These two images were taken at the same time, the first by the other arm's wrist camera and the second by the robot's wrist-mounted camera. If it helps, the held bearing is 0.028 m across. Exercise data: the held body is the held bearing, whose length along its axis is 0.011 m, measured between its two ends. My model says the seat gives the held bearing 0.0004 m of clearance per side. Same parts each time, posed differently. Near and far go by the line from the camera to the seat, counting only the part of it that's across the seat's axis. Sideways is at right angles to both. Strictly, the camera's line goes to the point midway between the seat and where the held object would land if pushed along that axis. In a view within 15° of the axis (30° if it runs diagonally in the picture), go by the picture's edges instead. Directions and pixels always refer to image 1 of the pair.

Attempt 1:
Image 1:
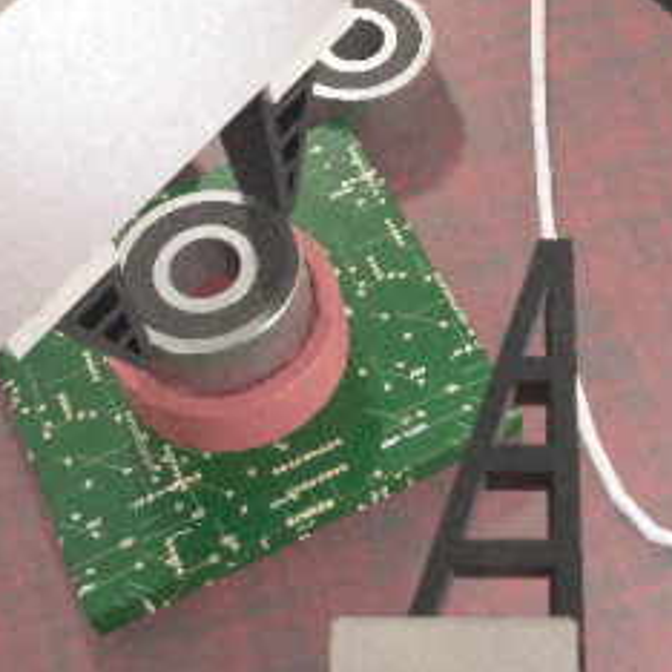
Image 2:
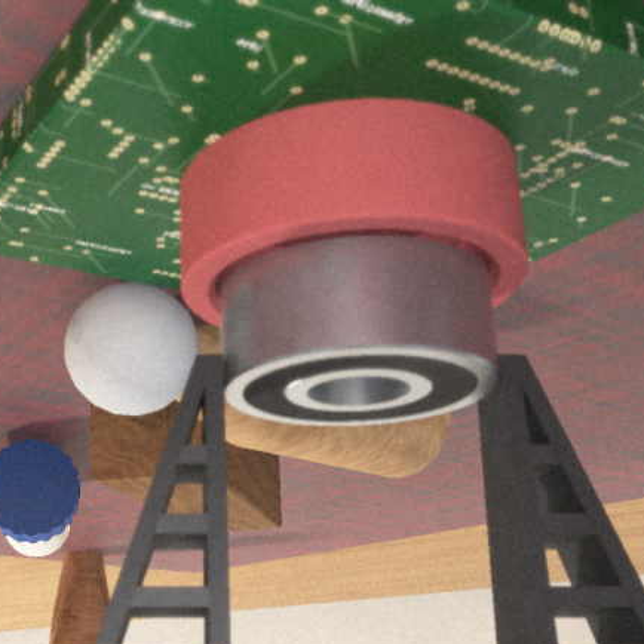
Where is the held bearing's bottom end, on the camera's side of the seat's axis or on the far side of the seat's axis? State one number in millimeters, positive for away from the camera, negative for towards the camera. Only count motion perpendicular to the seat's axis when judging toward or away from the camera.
-0.1

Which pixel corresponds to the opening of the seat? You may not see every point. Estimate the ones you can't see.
[220, 307]

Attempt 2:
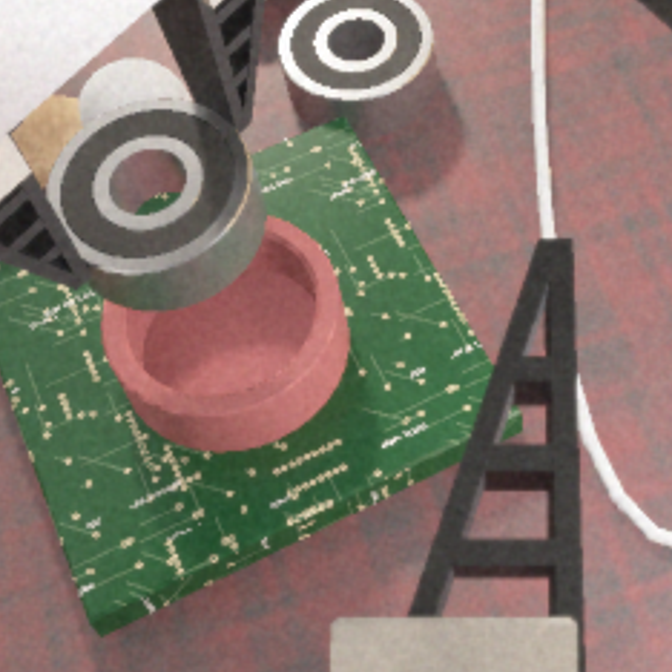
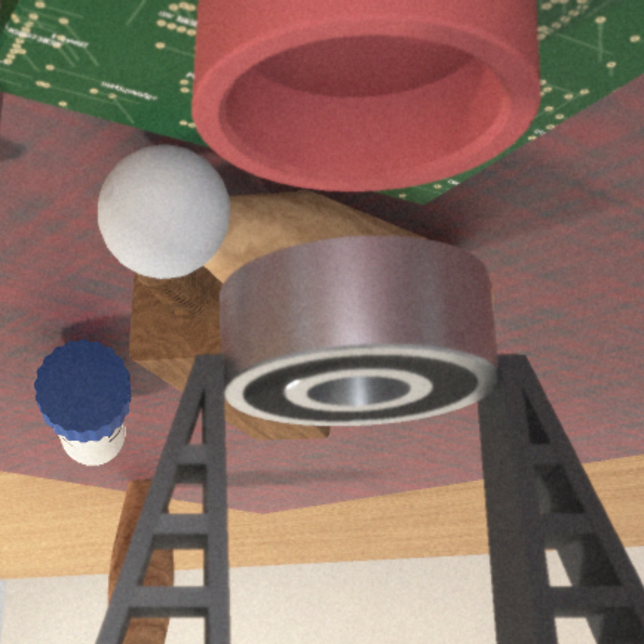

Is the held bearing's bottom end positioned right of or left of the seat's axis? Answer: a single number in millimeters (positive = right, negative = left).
-2.4

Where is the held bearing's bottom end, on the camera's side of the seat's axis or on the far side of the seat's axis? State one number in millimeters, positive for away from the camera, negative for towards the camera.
4.7

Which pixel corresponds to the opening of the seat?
[220, 307]

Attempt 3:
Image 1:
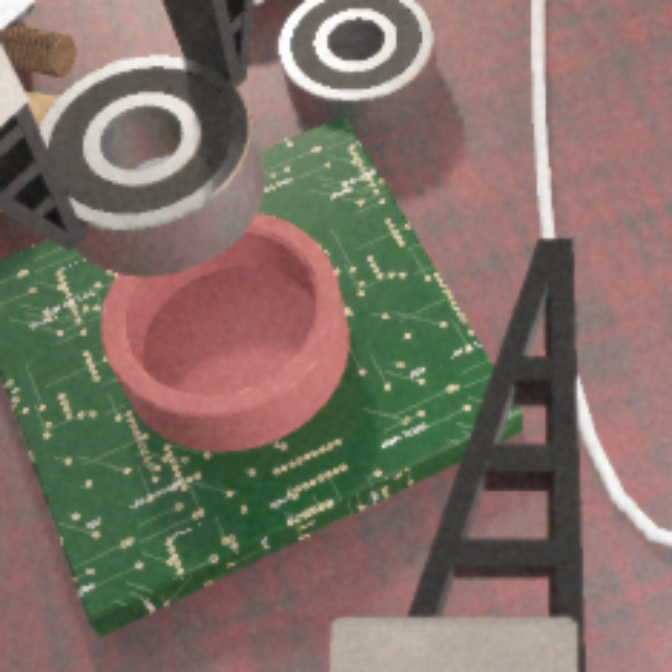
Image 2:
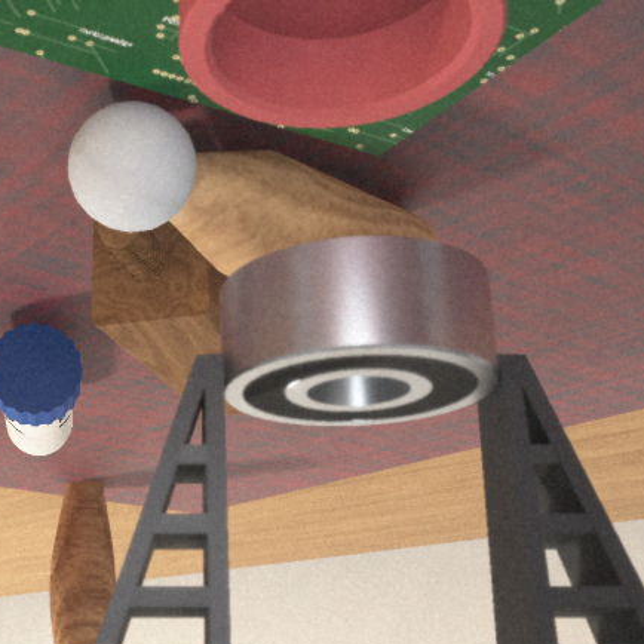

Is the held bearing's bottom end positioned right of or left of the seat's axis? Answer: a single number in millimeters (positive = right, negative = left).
-1.5

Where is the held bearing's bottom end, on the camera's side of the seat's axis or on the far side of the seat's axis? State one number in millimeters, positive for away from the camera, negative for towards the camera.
2.2

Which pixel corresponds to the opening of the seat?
[220, 307]

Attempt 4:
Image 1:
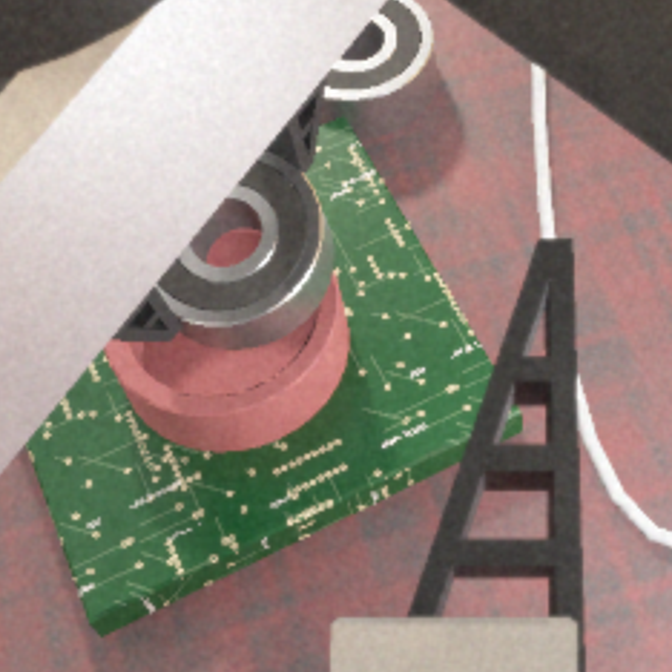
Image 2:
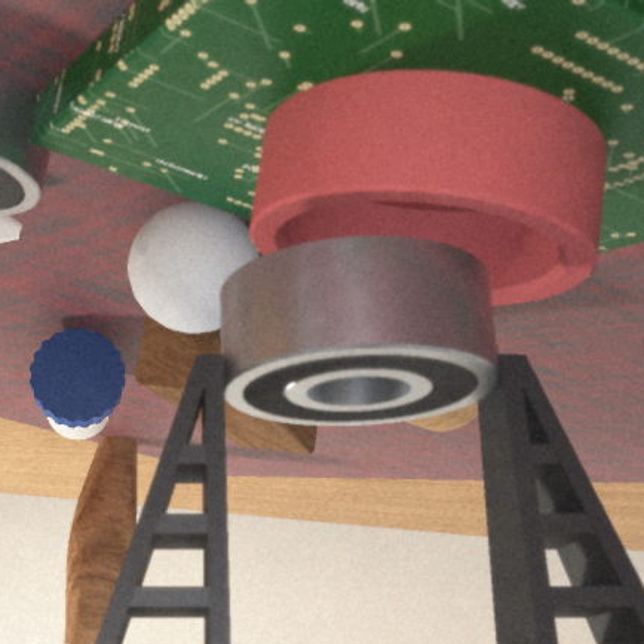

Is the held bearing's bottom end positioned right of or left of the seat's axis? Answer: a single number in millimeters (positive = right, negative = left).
5.4

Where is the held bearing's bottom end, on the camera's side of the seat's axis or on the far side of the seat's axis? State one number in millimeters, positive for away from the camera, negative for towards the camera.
3.2

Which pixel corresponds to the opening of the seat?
[220, 307]
